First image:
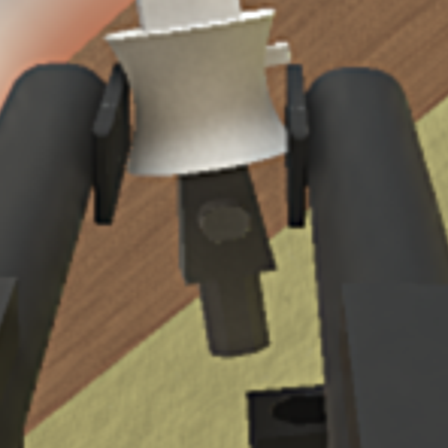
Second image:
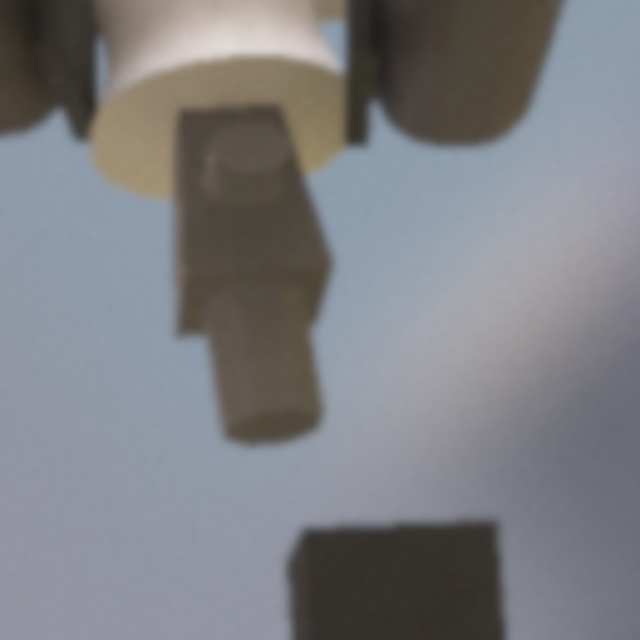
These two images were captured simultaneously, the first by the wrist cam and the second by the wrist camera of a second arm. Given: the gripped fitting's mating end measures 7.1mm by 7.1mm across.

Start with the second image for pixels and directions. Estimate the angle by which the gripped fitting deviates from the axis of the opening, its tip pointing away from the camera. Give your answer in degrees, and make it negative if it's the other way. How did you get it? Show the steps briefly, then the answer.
Tip at [273, 428]
30 mm back along its center line: [209, 39]
If it were straight, that would be at [245, 13]
The difference has a component of 19.8 px farther from the camera
At about 5.52 px/mm, that's 19.8 / 5.52 = 3.6 mm
Its tail end leans asin(3.6 / 30) = 7° that way, so its tip points closer to the camera
Final answer: -7
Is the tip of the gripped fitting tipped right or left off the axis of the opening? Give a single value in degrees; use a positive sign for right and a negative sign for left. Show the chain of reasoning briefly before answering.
Tip at [273, 428]
30 mm back along its center line: [209, 39]
If it were straight, that would be at [245, 13]
The difference has a component of 38.7 px left
At about 13.97 px/mm, that's 38.7 / 13.97 = 2.8 mm
Its tail end leans asin(2.8 / 30) = 5° that way, so its tip points right
Final answer: 5
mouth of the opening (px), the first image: [307, 408]
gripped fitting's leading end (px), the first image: [239, 348]
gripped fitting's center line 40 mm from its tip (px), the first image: [186, 6]
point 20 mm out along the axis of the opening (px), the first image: [298, 247]
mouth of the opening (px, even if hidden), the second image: [388, 541]
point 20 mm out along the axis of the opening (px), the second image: [368, 264]
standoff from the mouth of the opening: 8.3 mm
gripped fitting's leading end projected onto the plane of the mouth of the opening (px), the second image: [281, 545]
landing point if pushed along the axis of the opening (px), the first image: [243, 415]
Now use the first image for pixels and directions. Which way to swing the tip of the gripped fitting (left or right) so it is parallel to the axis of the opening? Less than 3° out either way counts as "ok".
left
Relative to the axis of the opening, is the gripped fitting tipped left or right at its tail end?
left
